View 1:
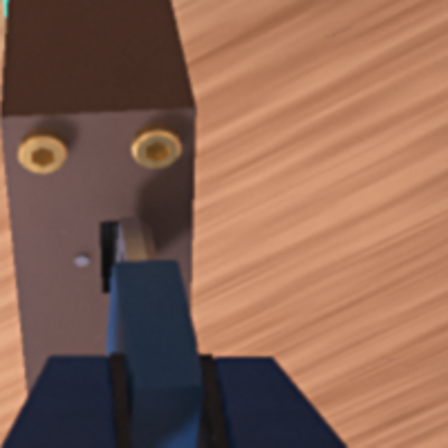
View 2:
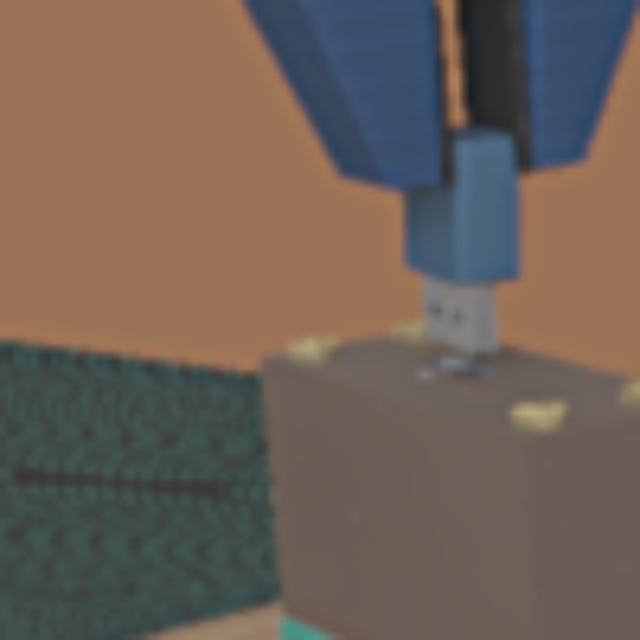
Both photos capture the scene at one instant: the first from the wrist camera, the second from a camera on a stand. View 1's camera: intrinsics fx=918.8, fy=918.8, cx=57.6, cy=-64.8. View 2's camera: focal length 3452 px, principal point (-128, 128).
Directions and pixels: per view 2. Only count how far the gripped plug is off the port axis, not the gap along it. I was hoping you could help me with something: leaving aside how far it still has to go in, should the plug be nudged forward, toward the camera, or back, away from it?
forward

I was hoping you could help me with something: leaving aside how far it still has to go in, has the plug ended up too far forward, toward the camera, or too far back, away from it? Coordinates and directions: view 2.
back

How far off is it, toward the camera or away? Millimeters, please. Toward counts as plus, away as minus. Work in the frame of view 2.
-4 mm

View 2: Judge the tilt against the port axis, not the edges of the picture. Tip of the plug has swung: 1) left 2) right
1
